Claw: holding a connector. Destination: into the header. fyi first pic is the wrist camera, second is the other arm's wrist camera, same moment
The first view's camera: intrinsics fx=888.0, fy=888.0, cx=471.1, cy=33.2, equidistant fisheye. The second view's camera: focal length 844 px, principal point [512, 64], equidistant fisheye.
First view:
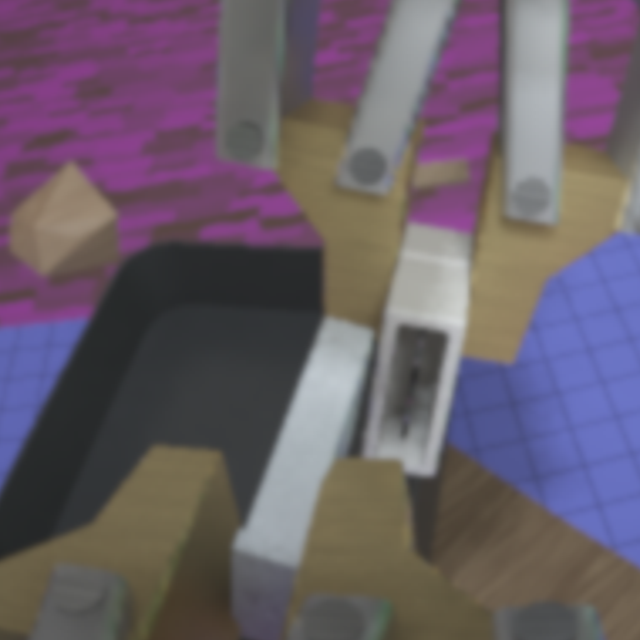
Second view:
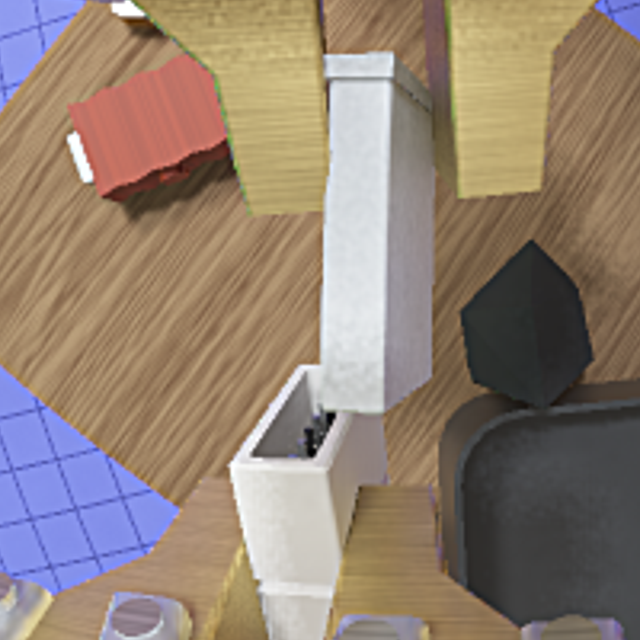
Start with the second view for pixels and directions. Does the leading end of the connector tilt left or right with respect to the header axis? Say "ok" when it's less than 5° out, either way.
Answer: left
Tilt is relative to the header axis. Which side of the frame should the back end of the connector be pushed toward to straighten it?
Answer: Left
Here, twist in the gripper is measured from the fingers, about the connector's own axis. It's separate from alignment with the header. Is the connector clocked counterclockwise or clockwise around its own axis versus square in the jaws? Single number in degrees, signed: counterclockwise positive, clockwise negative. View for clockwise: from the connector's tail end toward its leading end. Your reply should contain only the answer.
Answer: -16
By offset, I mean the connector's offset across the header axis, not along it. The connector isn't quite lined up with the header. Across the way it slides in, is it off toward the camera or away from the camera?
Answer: toward
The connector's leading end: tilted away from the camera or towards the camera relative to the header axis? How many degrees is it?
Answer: towards, 14°
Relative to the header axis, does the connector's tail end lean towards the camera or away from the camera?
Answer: away
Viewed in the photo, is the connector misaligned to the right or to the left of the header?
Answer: Right
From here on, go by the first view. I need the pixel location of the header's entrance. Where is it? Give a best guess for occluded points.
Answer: [410, 399]
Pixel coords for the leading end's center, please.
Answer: [339, 379]
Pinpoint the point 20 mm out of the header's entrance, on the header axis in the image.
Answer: [391, 514]
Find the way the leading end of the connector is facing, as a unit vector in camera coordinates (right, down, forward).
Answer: [0.15, -0.47, 0.87]
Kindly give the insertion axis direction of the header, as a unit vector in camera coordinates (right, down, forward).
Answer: [0.04, -0.24, 0.97]
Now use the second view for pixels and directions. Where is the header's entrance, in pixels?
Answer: [310, 408]
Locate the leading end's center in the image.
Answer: [382, 393]
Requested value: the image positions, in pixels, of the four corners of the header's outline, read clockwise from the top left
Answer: [307, 368], [361, 368], [314, 460], [247, 457]
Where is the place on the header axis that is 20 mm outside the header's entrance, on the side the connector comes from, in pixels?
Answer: [285, 217]
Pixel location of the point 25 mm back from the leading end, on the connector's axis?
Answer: [388, 130]
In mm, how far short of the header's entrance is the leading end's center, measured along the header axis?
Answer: 3 mm
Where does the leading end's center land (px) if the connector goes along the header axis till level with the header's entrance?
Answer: [386, 425]
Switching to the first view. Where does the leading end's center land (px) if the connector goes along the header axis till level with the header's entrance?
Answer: [344, 362]
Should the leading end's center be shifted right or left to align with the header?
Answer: right
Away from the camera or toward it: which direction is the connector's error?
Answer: Toward the camera.
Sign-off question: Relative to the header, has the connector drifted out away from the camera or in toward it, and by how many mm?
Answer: In toward the camera, 3 mm
